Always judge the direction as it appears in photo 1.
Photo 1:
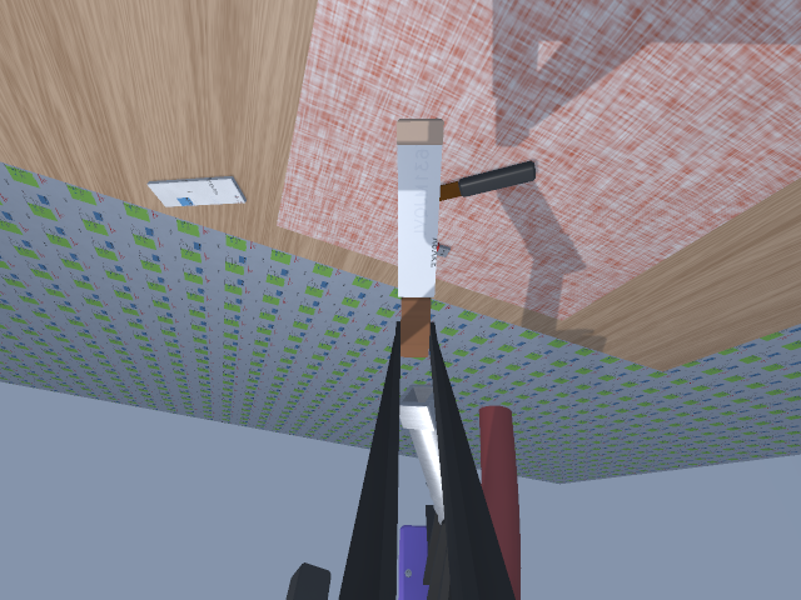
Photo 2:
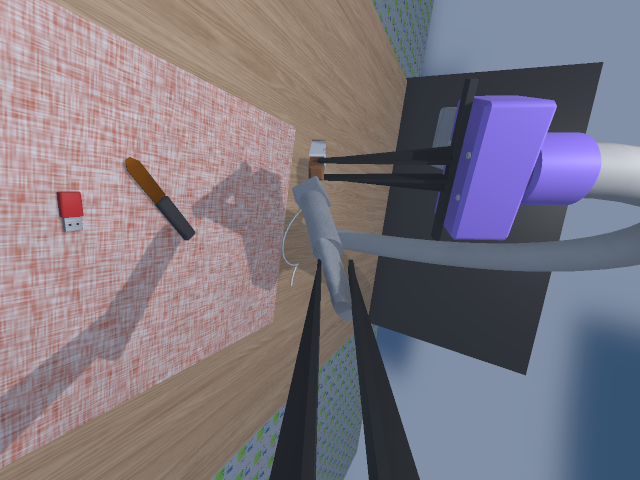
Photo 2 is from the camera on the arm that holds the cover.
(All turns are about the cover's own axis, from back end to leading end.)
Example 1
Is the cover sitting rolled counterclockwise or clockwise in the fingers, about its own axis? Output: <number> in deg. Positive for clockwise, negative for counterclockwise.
24

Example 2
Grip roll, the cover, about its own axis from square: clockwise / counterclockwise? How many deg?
24 degrees clockwise
